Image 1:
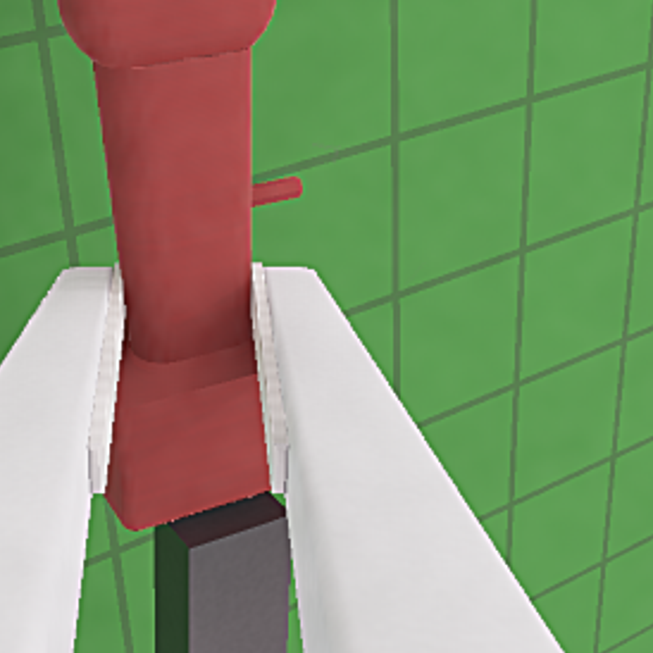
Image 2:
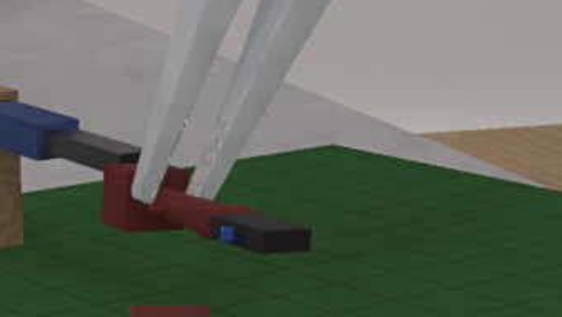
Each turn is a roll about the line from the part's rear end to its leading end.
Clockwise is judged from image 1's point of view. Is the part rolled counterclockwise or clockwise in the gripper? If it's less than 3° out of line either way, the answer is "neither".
counterclockwise
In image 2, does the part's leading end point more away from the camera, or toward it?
away
